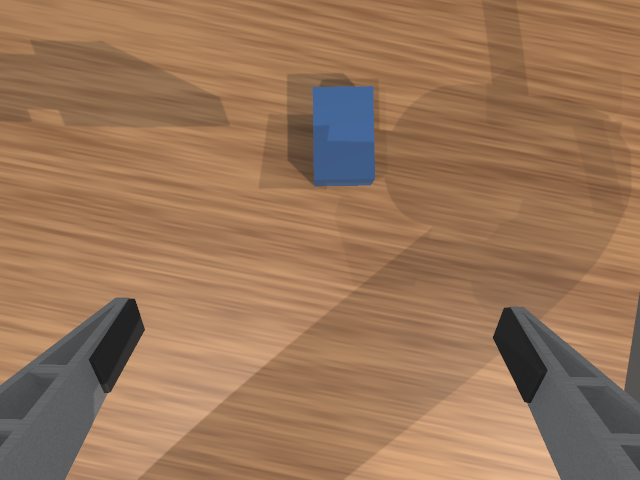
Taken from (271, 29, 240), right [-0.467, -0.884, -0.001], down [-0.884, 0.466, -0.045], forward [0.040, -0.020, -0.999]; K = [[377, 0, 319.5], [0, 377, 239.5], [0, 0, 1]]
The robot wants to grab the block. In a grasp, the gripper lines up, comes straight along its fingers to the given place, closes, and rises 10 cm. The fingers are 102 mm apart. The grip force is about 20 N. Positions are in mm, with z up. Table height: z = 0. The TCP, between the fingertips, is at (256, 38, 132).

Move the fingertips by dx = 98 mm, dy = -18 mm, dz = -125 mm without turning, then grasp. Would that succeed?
No.
